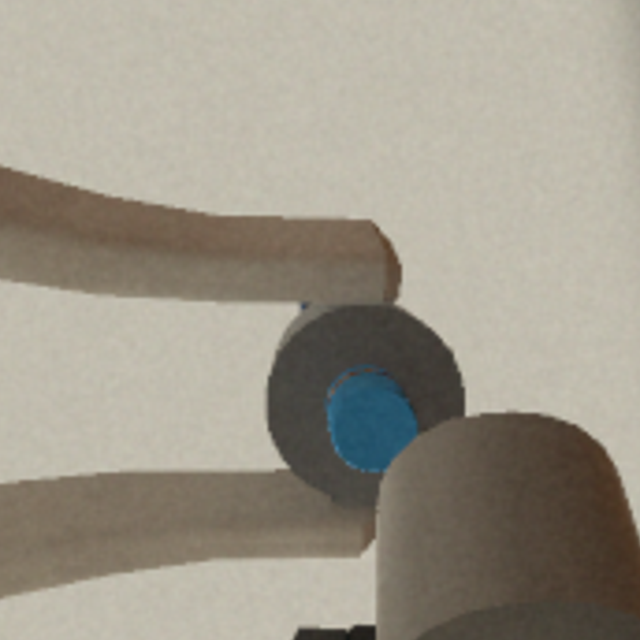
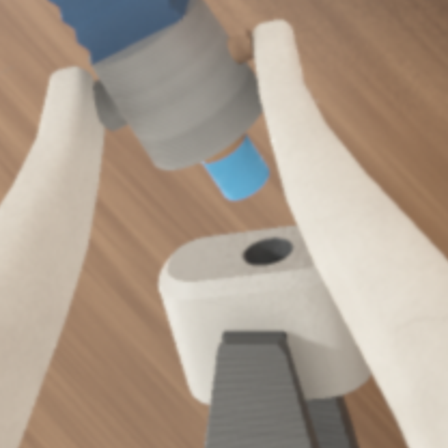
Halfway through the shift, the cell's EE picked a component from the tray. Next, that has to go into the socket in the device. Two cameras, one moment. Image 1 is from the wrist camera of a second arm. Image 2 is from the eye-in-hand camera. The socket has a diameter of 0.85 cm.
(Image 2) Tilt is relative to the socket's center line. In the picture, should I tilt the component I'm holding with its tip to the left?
Yes

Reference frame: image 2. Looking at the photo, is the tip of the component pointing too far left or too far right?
It's pointing too far right.

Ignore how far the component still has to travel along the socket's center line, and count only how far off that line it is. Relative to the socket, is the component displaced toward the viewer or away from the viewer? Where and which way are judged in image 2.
Toward the viewer

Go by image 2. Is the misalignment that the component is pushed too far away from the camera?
No

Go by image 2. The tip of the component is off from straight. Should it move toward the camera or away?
toward

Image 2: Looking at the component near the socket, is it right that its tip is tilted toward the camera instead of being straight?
No
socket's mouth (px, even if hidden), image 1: (495, 555)
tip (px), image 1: (375, 430)
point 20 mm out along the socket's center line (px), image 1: (478, 431)
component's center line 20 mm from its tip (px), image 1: (360, 389)
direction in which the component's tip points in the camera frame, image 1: [0.20, 0.07, -0.98]
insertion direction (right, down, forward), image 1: [0.10, 0.35, -0.93]
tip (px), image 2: (247, 183)
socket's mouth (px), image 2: (267, 251)
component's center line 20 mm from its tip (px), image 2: (180, 82)
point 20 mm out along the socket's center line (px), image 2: (241, 146)
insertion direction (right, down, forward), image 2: [0.25, 0.91, 0.34]
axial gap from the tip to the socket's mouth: 18.1 mm
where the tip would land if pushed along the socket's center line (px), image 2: (272, 281)
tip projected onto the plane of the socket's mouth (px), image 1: (372, 544)
